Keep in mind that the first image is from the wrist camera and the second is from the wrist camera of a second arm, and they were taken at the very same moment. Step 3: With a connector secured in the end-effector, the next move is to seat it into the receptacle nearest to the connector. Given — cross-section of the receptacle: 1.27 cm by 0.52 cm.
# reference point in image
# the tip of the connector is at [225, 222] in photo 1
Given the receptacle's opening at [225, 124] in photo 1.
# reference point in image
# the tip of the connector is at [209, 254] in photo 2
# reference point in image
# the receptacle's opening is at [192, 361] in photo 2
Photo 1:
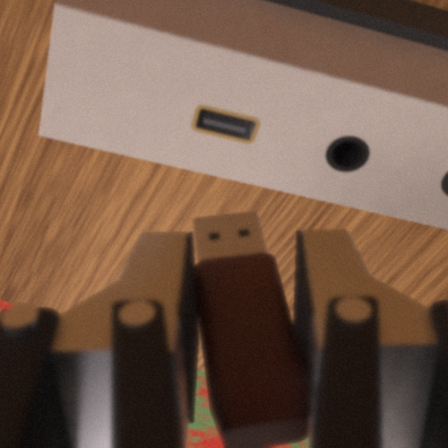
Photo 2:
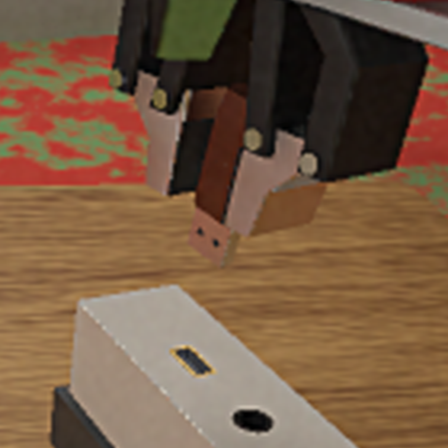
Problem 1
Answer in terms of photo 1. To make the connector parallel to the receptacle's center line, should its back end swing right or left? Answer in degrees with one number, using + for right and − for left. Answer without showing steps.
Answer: -10

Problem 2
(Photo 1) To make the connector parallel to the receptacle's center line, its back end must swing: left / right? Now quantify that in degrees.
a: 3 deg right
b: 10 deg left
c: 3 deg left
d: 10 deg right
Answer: b

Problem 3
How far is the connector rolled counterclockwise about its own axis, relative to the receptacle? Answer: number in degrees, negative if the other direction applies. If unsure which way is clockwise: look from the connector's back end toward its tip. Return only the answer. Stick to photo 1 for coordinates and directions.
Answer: 16

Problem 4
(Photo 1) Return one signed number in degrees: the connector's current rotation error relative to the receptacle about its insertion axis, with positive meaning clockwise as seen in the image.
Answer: -16

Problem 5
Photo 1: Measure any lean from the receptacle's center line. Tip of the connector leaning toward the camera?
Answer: Yes

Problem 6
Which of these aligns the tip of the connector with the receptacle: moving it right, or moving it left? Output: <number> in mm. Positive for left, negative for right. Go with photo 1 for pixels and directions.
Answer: 1.2

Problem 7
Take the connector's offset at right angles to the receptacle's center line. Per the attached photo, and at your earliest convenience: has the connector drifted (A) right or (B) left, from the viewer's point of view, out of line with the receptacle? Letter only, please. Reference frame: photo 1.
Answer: A

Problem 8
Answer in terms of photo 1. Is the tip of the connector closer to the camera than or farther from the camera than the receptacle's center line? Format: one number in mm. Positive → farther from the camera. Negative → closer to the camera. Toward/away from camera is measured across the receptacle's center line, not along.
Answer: 1.0

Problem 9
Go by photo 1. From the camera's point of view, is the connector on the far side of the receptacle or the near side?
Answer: The far side
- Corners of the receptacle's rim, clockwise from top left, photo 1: [200, 107], [256, 121], [250, 140], [194, 127]
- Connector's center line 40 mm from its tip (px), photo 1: [262, 412]
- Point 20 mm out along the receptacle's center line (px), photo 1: [221, 178]
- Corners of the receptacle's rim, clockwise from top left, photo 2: [171, 350], [188, 347], [213, 371], [196, 375]
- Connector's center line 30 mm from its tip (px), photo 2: [238, 148]
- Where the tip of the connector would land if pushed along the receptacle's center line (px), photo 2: [192, 364]
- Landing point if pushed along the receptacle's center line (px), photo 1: [231, 128]
